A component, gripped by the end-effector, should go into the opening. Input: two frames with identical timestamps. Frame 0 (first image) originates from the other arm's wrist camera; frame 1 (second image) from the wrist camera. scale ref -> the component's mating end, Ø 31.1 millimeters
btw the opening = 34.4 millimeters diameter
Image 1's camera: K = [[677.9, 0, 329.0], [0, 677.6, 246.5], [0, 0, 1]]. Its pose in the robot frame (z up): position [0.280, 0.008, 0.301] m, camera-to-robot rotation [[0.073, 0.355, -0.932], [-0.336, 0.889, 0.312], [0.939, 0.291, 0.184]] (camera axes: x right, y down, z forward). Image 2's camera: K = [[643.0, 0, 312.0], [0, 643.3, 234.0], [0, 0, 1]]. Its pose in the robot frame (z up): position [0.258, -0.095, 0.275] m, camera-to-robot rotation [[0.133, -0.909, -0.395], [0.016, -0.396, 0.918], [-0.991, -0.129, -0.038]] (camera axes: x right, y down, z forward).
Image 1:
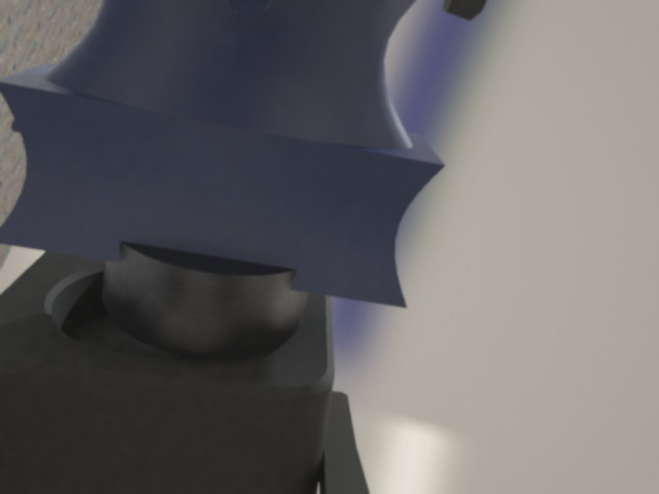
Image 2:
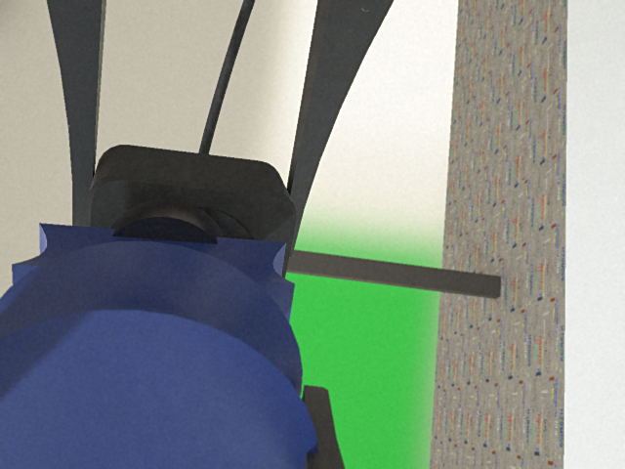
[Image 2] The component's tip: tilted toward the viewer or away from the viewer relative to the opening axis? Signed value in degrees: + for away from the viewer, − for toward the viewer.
1
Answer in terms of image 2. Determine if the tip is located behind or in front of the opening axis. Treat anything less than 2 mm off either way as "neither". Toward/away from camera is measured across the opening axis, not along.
In front
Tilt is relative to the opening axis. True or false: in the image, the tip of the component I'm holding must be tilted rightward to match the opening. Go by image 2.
False
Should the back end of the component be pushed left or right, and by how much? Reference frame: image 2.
Right, 4°
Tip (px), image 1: [204, 309]
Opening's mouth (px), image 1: [163, 300]
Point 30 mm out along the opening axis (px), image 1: [171, 118]
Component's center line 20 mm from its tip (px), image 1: [222, 189]
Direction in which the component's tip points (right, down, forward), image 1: [-0.20, 0.92, 0.34]
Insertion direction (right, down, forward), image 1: [-0.12, 0.93, 0.34]
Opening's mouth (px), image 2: [193, 267]
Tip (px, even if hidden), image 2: [167, 252]
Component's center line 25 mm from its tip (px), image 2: [159, 300]
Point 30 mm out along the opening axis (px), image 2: [198, 328]
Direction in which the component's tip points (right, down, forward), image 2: [-0.13, -0.40, 0.91]
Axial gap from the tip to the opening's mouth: 1.4 mm
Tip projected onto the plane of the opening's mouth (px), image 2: [167, 250]
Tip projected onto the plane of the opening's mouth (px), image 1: [203, 317]
